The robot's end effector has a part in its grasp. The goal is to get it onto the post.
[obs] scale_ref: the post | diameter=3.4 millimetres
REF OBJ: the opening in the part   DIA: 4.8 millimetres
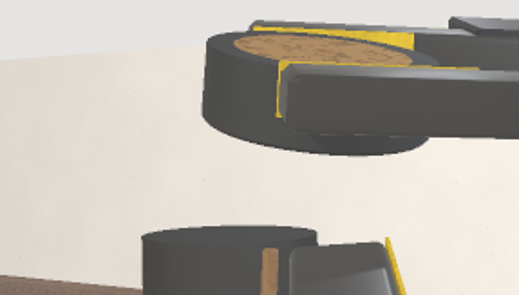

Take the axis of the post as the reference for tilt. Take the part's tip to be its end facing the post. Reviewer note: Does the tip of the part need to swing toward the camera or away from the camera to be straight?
The tip needs to swing 10.2° toward the camera.
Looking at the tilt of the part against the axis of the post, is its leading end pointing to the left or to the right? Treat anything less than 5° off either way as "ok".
ok
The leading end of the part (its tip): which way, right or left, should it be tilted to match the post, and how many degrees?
Right, 3.0°
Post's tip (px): [270, 248]
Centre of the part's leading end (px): [315, 125]
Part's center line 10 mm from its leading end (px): [320, 77]
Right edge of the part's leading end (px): [428, 136]
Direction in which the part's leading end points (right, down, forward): [-0.10, 0.96, 0.25]
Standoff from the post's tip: 25.7 mm
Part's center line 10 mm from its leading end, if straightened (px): [317, 76]
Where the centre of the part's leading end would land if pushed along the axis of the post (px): [309, 250]
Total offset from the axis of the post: 8.0 mm
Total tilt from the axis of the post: 10.6°
